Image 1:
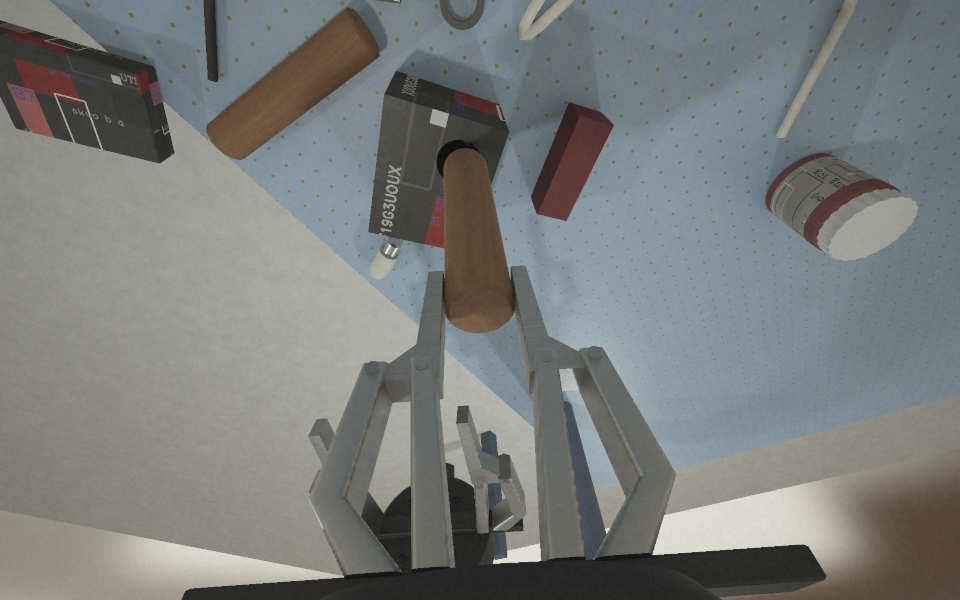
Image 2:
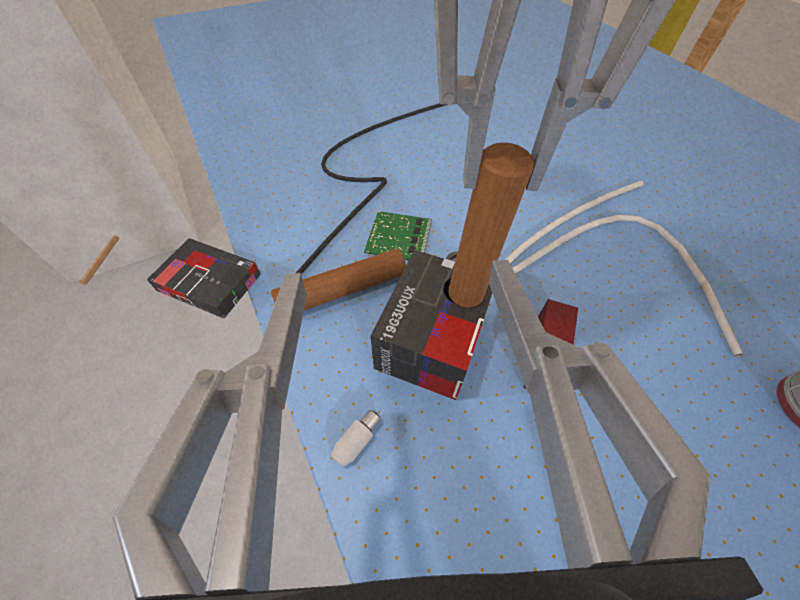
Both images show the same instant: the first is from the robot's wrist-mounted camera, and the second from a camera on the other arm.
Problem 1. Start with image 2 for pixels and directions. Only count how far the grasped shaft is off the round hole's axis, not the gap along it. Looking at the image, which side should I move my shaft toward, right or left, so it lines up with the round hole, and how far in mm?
Left, 4.3 mm
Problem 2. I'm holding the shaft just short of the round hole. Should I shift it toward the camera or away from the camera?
I should shift it away from the camera.
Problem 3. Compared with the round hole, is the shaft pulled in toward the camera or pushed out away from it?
Pulled in
